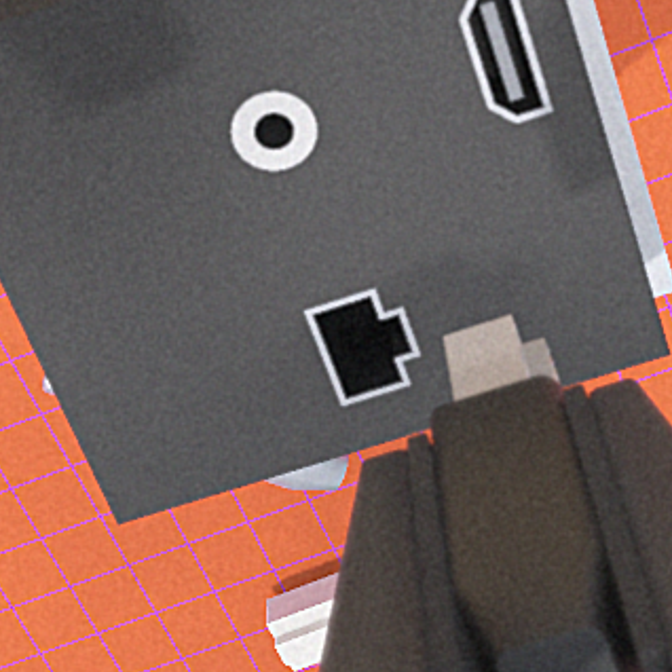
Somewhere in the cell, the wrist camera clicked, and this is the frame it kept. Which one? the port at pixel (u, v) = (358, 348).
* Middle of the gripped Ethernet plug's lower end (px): (495, 376)
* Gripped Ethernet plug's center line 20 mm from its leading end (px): (520, 486)
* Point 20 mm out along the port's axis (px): (371, 448)
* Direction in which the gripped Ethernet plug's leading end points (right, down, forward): [0.02, -0.39, 0.92]
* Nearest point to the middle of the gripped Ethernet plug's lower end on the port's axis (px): (377, 493)
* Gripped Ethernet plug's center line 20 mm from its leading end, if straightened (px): (527, 499)
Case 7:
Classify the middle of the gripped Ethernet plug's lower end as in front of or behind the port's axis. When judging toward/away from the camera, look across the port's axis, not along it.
In front
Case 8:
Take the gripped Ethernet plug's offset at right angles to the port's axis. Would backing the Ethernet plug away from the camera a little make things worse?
No
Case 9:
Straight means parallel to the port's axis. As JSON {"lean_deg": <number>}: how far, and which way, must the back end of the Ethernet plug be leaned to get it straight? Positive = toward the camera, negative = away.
{"lean_deg": -4}
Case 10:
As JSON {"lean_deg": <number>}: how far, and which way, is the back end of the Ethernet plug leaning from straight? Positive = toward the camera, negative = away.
{"lean_deg": 4}
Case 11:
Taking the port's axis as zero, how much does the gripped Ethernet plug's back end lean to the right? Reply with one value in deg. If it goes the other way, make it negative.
-1
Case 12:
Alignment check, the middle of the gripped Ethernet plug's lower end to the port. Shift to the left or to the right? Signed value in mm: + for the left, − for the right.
13
